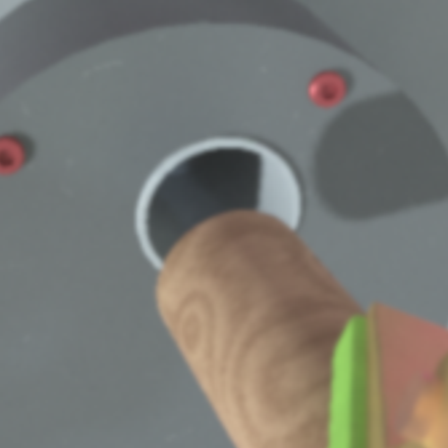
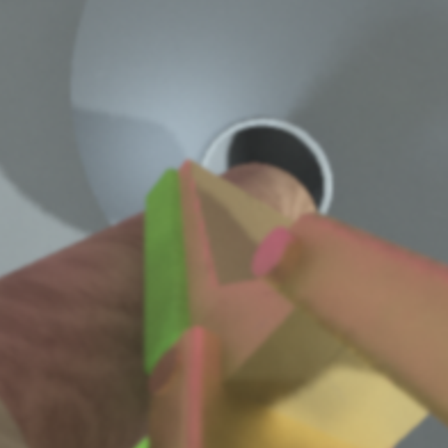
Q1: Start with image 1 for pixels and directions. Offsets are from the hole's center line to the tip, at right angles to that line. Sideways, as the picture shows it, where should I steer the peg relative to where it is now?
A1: Further right
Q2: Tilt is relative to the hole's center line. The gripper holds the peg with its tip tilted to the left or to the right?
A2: The tip is tilted to the left.
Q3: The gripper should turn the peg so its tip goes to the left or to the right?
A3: So the tip goes to the right.
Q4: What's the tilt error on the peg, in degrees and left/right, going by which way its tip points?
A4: 6° left
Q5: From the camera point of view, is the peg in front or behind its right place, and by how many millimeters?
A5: In front, 3 mm
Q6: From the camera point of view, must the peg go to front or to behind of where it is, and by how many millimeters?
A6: To behind, 3 mm
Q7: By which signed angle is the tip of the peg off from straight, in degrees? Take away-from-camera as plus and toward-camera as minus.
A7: -3°
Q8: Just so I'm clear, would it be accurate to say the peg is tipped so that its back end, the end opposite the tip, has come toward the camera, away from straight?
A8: No
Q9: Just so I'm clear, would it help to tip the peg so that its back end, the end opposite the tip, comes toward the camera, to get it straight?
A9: Yes
